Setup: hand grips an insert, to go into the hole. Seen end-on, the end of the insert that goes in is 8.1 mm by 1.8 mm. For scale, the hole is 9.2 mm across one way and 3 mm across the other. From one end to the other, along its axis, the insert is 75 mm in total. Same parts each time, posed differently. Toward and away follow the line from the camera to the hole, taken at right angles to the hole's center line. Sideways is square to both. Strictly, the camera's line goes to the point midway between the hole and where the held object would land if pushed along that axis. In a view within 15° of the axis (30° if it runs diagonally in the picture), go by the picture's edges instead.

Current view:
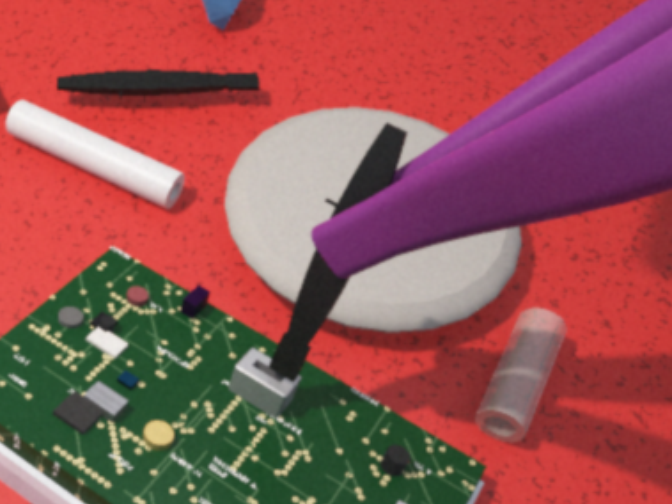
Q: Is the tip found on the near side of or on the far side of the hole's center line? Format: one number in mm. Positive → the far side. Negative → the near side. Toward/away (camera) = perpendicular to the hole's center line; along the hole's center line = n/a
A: -1.0
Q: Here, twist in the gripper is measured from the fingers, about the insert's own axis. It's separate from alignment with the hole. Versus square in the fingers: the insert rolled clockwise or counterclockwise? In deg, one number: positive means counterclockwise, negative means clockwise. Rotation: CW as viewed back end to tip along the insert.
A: 0.0
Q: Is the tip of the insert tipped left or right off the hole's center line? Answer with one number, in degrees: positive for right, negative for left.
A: -3.0

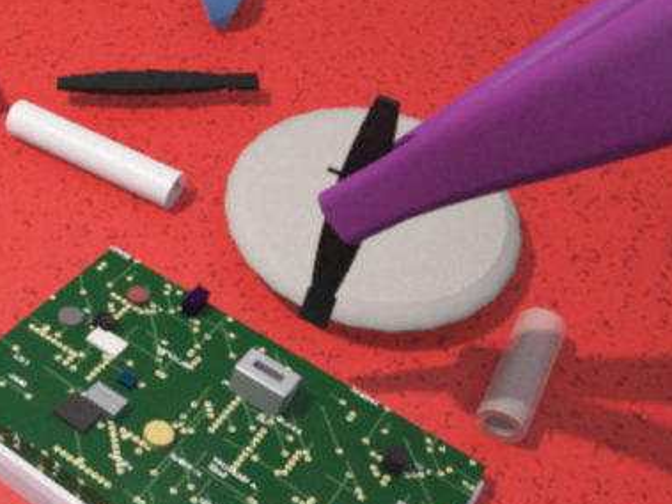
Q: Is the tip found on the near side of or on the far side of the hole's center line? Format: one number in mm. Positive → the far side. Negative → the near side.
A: +11.7
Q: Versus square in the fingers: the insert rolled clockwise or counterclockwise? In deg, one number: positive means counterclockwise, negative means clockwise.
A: +5.2
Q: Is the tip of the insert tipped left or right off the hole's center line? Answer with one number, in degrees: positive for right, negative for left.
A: +2.2

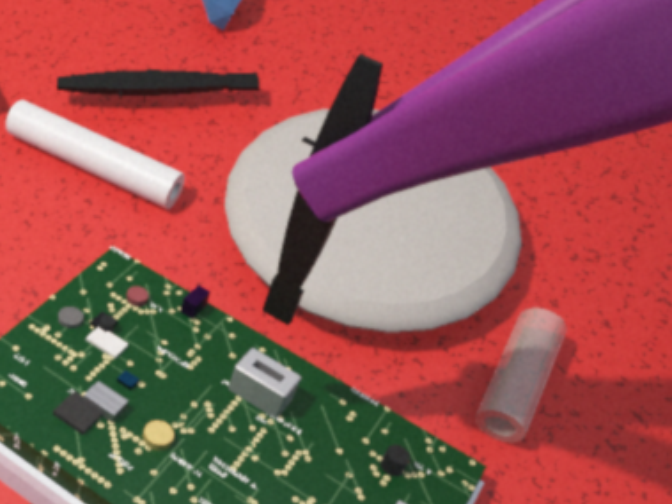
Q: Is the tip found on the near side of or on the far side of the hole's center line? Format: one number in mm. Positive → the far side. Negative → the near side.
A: -3.1
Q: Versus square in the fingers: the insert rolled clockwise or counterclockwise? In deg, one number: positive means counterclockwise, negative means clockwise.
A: 0.0
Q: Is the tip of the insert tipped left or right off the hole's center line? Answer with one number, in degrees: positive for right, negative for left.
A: 0.0

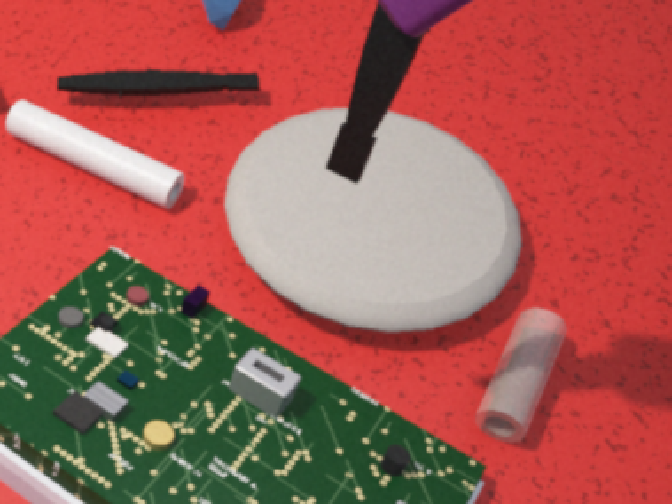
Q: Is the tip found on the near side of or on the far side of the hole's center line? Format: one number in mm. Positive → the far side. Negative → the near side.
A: 0.0
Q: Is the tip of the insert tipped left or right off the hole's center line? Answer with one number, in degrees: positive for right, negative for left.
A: 0.0
